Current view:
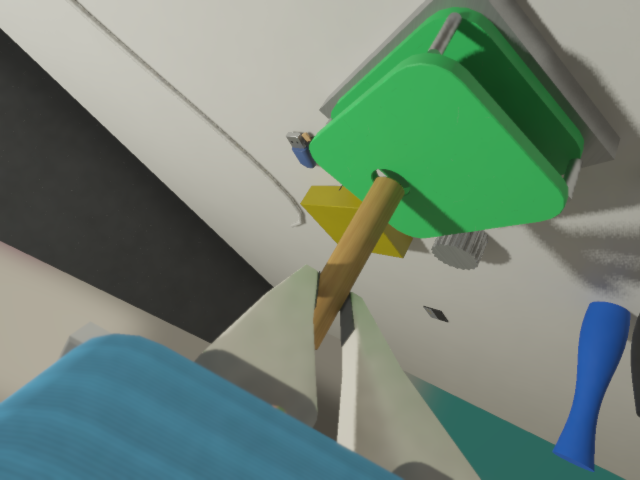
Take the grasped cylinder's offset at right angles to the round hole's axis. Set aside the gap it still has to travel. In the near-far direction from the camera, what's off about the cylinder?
It's too near the camera.

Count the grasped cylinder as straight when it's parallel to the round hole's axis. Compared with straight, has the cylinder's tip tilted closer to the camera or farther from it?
Closer to the camera.

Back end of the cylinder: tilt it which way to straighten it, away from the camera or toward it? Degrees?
Toward the camera, 6°
